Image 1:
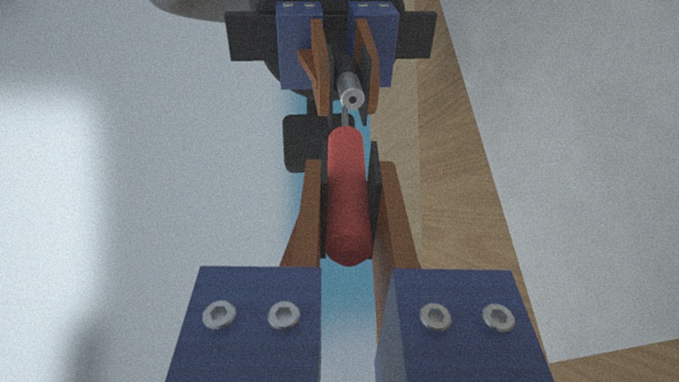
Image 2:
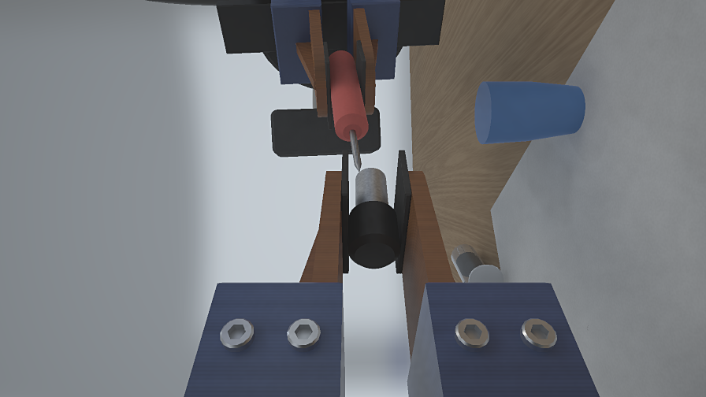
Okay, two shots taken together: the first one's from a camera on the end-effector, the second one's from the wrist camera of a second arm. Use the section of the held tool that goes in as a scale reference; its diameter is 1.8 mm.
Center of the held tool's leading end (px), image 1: [344, 105]
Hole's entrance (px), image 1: [352, 99]
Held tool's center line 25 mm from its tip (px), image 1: [346, 156]
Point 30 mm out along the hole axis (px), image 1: [369, 156]
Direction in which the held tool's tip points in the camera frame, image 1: [-0.01, -0.67, 0.74]
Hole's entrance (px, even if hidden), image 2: [370, 178]
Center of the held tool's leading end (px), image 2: [359, 171]
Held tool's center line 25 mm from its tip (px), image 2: [349, 113]
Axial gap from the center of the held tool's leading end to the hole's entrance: 2.1 mm
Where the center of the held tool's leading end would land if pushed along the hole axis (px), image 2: [359, 176]
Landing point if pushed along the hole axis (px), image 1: [343, 101]

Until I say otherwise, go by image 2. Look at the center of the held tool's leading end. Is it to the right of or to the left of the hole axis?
Left

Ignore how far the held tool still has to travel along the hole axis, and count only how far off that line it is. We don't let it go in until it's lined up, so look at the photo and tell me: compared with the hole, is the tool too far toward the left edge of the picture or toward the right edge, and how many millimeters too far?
Toward the left edge, 2.7 mm

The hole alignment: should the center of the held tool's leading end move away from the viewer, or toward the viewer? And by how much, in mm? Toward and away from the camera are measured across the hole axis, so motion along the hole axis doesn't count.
Away, 0.7 mm

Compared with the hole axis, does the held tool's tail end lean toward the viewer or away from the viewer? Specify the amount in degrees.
Toward, 3°

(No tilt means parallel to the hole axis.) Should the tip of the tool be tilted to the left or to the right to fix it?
The tip should be tilted to the left.

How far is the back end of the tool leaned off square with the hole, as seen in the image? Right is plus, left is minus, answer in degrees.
-6°
